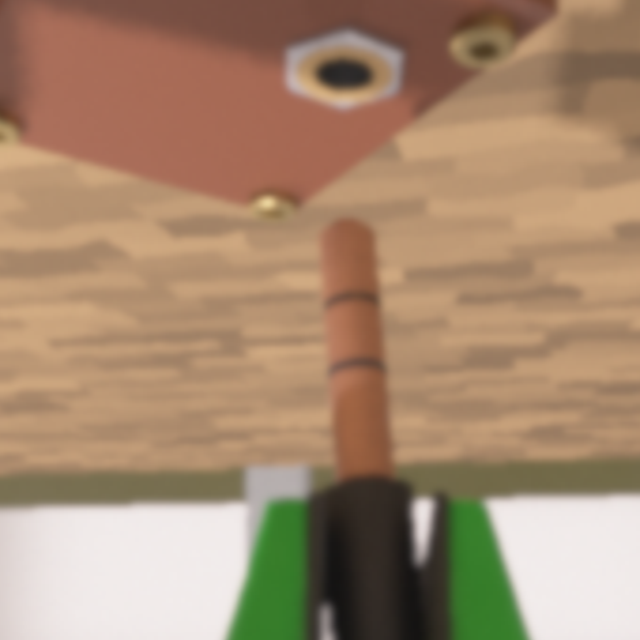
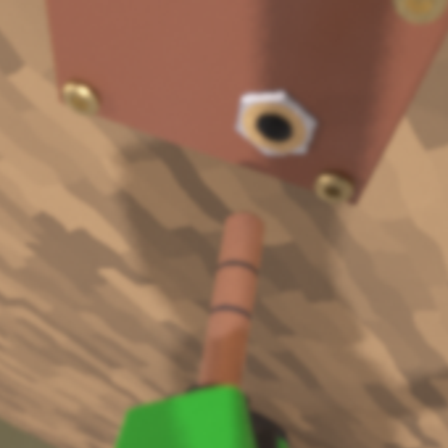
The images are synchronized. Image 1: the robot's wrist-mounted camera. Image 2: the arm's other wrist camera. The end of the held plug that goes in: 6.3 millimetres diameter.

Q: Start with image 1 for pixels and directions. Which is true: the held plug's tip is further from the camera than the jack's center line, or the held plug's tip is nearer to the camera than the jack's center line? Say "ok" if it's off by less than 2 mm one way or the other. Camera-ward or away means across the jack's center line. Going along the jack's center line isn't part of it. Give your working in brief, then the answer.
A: Image 1: tip at (346, 229), jack at (344, 75)
Image 2: tip at (246, 220), jack at (274, 127)
Let g be the gap along the axis, d the offset away from image 1's camera, and s the offset to the right in image 1
s ≈ 0.4 mm
In image 1 it looks 15.0 mm out along the axis: 0.86 g + 0.51 d = 15.0
In image 2 it looks 0.7 mm across the axis (right is positive): -0.83 d + 0.56 s = 0.7
Solving: g = 17.8 mm, d = -0.6 mm
So: ok

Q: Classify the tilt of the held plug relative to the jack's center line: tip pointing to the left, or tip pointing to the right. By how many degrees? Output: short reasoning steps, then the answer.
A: Tip at (346, 229)
30 mm back along its center line: (366, 491)
If it were straight, that would be at (343, 500)
The difference has a component of 22.4 px to the right
At about 9.38 px/mm, that's 22.4 / 9.38 = 2.4 mm
Its tail end leans asin(2.4 / 30) = 5° that way, so its tip points to the left
So: 5 degrees left

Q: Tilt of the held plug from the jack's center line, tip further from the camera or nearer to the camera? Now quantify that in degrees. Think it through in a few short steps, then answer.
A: If it were straight, the held plug would be seen about 67° from end-on
It's seen about 59° from end-on
Its tail end leans 67 - 59 = 8° nearer to the camera, so its tip points further from the camera
So: 8 degrees further
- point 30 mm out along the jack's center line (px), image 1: (341, 340)
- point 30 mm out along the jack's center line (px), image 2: (219, 284)
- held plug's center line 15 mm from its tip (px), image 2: (232, 305)
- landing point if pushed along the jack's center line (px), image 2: (277, 129)
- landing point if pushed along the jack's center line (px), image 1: (348, 72)

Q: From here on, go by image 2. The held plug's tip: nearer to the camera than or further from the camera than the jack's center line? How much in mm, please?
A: 0.1 mm further
